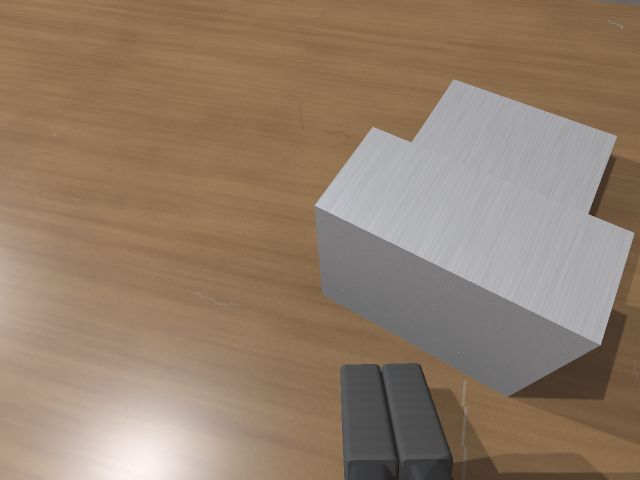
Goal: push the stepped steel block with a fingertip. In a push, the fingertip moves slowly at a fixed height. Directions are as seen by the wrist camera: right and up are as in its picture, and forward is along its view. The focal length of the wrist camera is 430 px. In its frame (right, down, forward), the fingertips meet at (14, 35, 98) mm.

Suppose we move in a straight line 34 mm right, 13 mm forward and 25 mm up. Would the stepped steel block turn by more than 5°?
Yes

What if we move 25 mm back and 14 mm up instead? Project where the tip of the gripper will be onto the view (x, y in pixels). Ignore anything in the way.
(401, 363)

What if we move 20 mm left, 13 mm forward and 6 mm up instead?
(297, 351)

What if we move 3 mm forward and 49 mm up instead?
(378, 179)

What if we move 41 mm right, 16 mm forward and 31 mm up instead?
(525, 255)

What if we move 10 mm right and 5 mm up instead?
(425, 369)
